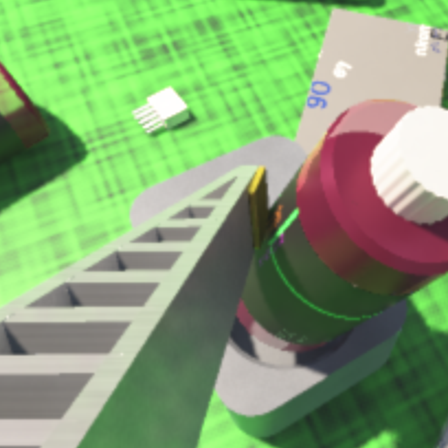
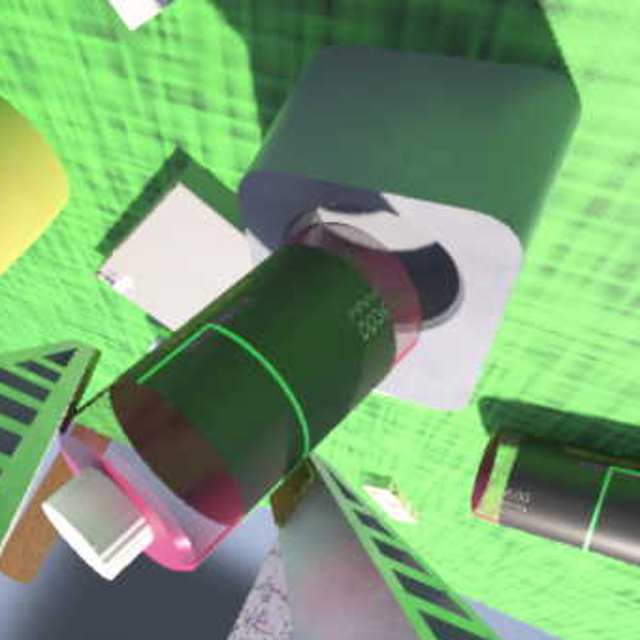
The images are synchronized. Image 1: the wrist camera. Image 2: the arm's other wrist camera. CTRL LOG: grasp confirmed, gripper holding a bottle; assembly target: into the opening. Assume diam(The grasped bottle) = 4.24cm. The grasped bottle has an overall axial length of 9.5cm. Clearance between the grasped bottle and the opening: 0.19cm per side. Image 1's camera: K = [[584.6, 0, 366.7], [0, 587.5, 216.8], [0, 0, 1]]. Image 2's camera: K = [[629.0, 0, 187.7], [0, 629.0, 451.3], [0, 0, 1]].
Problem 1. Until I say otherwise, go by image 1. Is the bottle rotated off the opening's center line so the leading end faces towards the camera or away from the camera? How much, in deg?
away, 6°

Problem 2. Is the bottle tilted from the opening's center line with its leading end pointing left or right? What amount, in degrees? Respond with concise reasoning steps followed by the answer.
Leading end at (291, 288)
50 mm back along its center line: (352, 234)
If it were straight, that would be at (287, 214)
The difference has a component of 63.7 px right
At about 3.84 px/mm, that's 63.7 / 3.84 = 16.6 mm
Its rear end leans asin(16.6 / 50) = 19° that way, so its leading end points left
Answer: left, 19°

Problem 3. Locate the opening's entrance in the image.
(288, 296)

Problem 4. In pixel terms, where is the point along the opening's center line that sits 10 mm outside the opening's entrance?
(287, 285)

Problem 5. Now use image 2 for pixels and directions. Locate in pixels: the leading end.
(353, 293)

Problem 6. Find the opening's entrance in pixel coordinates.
(366, 275)

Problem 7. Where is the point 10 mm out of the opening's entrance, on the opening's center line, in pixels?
(352, 305)

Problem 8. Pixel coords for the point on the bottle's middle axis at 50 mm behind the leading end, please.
(223, 410)

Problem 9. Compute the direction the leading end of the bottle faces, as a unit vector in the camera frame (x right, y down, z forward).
[0.70, -0.63, 0.34]

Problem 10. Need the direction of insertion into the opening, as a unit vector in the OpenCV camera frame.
[0.45, -0.86, 0.24]

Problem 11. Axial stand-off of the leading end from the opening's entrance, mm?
6.8 mm

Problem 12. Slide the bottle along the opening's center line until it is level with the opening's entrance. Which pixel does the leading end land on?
(363, 273)

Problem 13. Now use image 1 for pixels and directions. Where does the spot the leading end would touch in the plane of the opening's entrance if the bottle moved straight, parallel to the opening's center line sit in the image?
(291, 296)

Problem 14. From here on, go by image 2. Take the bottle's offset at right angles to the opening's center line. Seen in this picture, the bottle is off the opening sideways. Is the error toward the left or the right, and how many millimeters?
Toward the left, 1.1 mm

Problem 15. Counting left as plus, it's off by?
1.1 mm
